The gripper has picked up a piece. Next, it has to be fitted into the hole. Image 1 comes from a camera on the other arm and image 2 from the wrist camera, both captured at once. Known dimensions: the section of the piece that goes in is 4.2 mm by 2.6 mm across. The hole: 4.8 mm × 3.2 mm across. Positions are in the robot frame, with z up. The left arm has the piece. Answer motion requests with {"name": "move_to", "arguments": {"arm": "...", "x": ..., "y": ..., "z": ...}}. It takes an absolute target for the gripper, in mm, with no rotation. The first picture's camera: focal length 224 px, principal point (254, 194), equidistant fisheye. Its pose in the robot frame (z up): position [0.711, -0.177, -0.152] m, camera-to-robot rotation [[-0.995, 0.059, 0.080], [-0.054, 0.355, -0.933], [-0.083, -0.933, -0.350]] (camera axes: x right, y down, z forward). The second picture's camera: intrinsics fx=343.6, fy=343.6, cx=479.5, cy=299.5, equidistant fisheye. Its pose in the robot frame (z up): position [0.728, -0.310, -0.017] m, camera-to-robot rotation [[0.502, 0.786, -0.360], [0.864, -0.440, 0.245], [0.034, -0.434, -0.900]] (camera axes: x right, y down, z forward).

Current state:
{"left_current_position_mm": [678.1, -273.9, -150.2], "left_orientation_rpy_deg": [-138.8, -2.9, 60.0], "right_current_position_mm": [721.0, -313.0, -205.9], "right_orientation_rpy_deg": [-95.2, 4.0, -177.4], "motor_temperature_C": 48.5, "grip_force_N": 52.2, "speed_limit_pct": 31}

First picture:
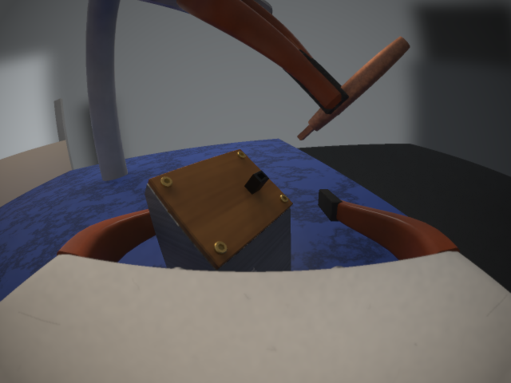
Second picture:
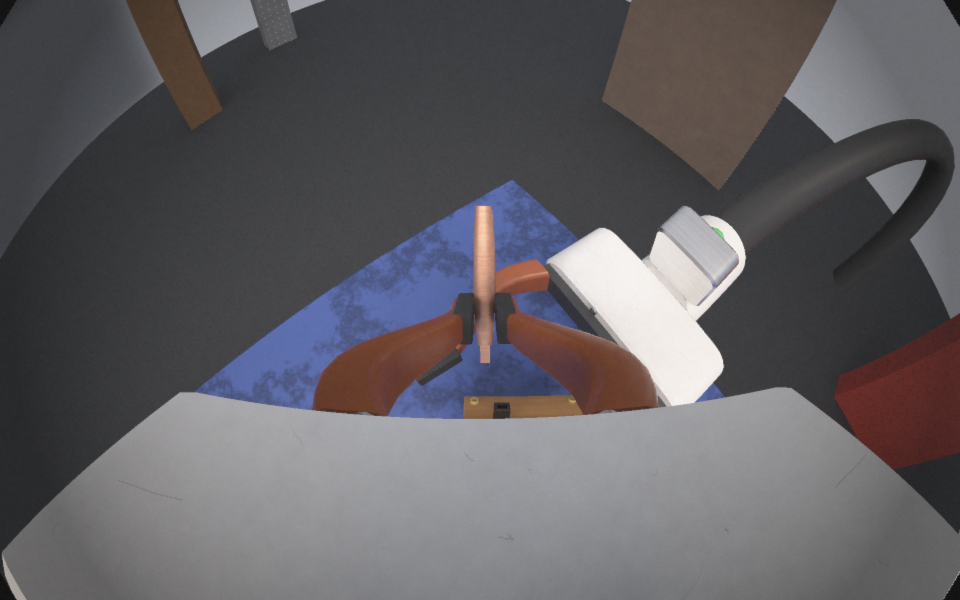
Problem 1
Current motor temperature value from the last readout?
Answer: 48.5 C
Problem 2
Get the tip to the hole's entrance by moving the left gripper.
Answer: {"name": "move_to", "arguments": {"arm": "left", "x": 697.8, "y": -274.9, "z": -168.0}}
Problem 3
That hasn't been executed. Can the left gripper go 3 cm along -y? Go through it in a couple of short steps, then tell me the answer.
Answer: Now at [678.1, -273.9, -150.2]
Move by [0.0, -30.0, 0.0]
x: 678.1 + 0.0 = 678.1
y: -273.9 - 30.0 = -303.9
z: -150.2 + 0.0 = -150.2
Final answer: {"name": "move_to", "arguments": {"arm": "left", "x": 678.1, "y": -303.9, "z": -150.2}}
